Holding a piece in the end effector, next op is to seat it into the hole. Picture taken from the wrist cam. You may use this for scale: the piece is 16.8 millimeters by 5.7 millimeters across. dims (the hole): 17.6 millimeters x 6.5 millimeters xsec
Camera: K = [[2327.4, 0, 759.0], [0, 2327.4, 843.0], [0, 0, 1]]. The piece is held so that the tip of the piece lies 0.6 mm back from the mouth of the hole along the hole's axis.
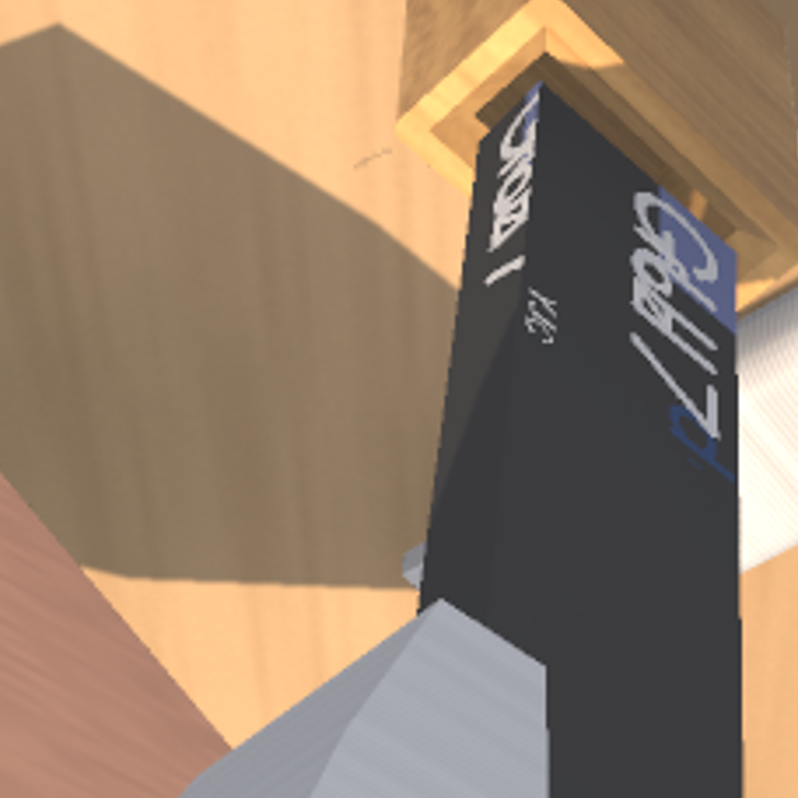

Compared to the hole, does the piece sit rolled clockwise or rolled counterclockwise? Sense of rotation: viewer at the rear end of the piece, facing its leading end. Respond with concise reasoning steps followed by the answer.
Across its leading end, its midline runs from (509, 108) to (704, 276)
Matched to the hole, that would run from (514, 104) to (700, 280)
So it's rolled about 3° counterclockwise
Answer: Counterclockwise
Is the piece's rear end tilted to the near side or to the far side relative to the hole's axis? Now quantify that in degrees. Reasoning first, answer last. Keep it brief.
Leading end at (610, 194)
50 mm back along its center line: (579, 747)
If it were straight, that would be at (624, 768)
The difference has a component of 20.9 px to the near side
At about 14.27 px/mm, that's 20.9 / 14.27 = 1.5 mm
Its rear end leans asin(1.5 / 50) = 2° that way, so its leading end points to the far side
Answer: 2 deg to the near side
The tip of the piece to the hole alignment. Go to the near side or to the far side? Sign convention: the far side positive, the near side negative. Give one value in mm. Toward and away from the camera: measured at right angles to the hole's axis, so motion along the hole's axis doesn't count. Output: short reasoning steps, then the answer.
Leading end at (610, 194), hole at (609, 190)
Gap along the axis ≈ 0.6 mm
Pushed straight in, it lands at (609, 189)
Its miss has a component of 0.8 px to the near side
Scale that way ≈ 13.83 px/mm
Offset = 0.8 / 13.83 = 0.1 mm
Answer: 0.1
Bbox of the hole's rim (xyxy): [472, 66, 739, 304]
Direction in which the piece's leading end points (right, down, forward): [-0.01, -0.73, 0.69]
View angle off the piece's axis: 31 deg
